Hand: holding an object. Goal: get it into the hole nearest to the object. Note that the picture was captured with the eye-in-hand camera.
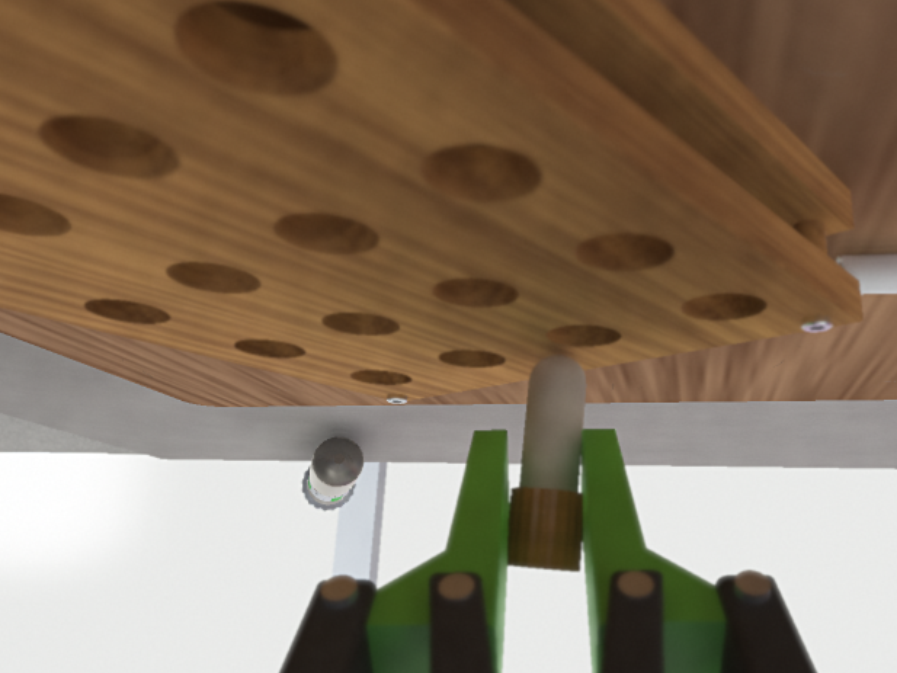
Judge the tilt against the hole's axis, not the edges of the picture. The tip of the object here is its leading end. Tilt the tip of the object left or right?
Left
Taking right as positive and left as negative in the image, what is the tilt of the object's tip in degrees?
4°
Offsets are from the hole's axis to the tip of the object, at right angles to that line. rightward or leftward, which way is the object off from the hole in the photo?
leftward
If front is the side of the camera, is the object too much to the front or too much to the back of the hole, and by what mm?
Too much to the back, 8 mm.
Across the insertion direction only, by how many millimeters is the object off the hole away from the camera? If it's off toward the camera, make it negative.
+8 mm
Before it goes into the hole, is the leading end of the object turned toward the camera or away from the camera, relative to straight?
toward
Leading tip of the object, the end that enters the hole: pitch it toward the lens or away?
Away
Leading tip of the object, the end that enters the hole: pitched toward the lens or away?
Toward the lens
